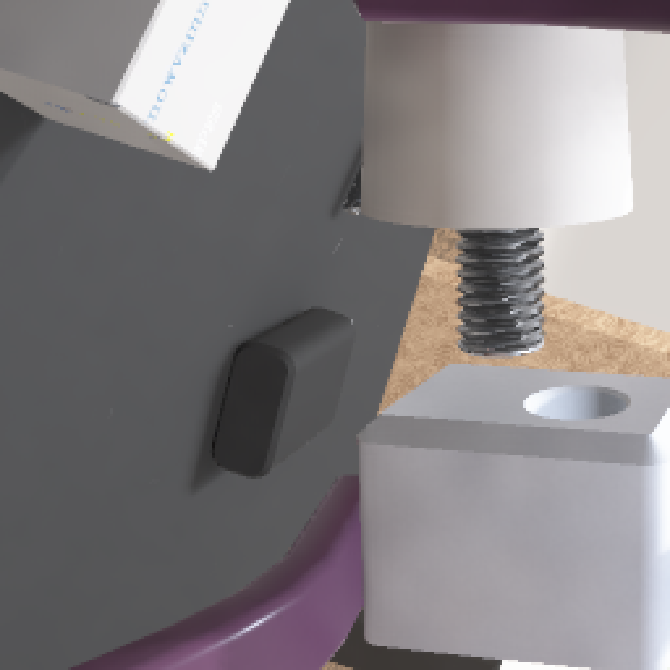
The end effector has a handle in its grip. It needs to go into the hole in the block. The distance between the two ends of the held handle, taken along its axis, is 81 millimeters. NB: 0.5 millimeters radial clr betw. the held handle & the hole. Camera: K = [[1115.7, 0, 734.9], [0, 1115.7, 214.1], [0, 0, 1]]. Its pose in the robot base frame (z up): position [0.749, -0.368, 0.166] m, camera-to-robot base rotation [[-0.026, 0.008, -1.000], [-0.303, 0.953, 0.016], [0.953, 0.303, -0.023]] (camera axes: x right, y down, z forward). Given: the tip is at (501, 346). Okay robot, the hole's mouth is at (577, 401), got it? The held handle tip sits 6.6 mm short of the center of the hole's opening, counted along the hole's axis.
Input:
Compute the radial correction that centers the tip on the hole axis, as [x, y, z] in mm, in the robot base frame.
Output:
[-0.7, -2.5, 8.1]
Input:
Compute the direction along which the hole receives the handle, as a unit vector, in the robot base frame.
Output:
[-0.15, 0.95, 0.28]
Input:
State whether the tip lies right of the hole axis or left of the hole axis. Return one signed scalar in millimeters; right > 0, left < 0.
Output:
-8.5
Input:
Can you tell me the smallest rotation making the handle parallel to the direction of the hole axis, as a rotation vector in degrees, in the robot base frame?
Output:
[0, 0, 0]
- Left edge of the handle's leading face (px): (458, 347)
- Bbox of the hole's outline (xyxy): [529, 387, 625, 418]
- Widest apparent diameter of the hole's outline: 97 px
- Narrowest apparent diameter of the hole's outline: 31 px
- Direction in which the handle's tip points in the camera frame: [-0.02, 0.99, 0.16]
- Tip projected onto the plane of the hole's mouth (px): (502, 401)
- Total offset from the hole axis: 8.5 mm
